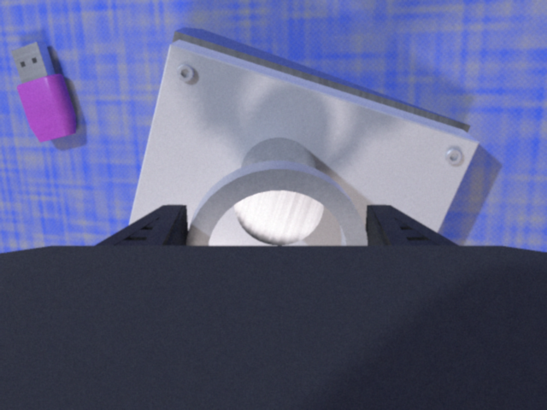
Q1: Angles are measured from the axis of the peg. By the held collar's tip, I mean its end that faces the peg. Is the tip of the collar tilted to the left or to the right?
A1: The tip is tilted to the left.

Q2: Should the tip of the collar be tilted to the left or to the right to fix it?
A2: The tip should be tilted to the right.

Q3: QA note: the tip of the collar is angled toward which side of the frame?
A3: Left

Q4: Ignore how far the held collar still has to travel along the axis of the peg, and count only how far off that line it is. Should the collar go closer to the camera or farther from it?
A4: Closer

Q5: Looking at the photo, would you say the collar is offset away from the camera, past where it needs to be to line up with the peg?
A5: Yes

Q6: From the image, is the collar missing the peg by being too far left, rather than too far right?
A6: Yes
